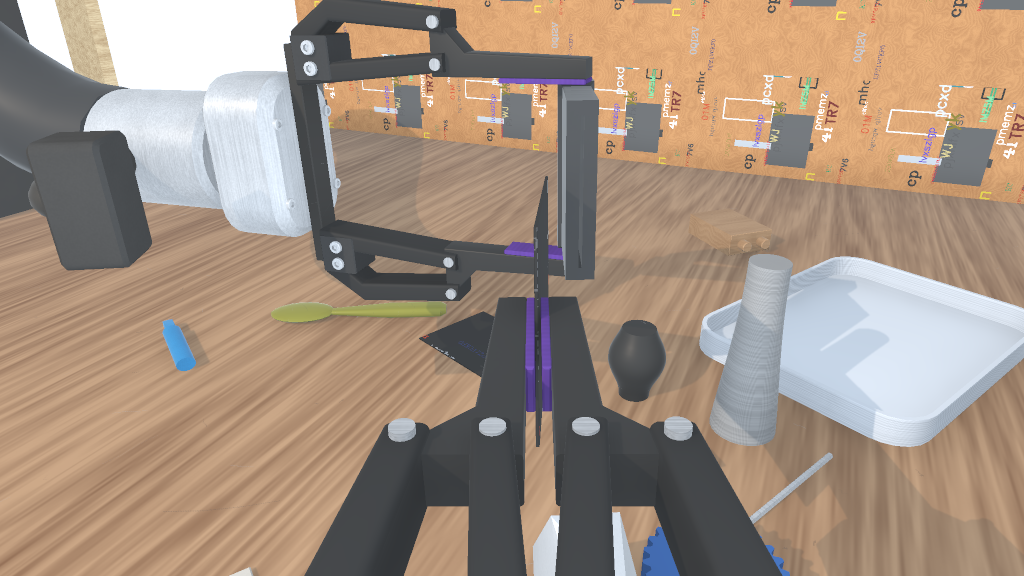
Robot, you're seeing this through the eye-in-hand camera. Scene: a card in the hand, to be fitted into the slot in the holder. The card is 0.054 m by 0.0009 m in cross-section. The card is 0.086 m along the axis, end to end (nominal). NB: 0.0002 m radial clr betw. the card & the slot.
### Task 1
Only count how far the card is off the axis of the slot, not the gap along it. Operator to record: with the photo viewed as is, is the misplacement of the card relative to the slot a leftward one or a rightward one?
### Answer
Leftward
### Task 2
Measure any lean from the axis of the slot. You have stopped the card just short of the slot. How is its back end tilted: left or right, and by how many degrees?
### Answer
Left, 2°
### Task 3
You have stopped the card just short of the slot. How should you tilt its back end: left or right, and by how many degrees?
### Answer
Right, 2°
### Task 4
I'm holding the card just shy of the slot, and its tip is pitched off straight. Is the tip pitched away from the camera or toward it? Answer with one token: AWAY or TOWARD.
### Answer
AWAY
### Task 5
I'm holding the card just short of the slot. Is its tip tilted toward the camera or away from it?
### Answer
Away from the camera.
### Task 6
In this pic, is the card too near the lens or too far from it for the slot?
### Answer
Too far
